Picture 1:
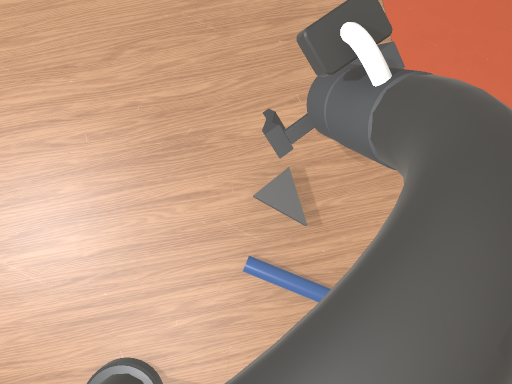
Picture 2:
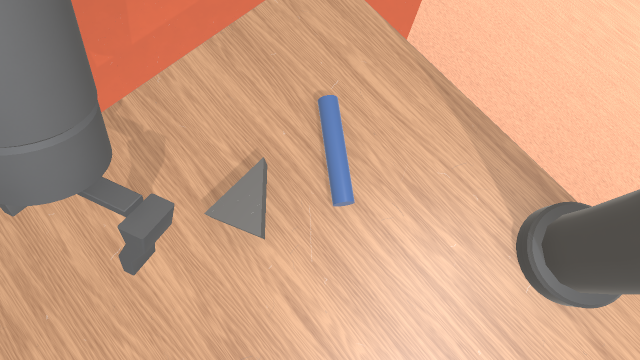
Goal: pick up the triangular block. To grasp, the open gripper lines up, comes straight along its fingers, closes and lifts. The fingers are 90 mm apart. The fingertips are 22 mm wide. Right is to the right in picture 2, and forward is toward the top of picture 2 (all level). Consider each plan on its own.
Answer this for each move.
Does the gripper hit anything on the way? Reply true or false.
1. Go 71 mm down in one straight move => true
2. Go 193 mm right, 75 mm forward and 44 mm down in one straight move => false
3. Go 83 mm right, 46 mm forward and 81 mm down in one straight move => true
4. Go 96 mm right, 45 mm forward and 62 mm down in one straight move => true
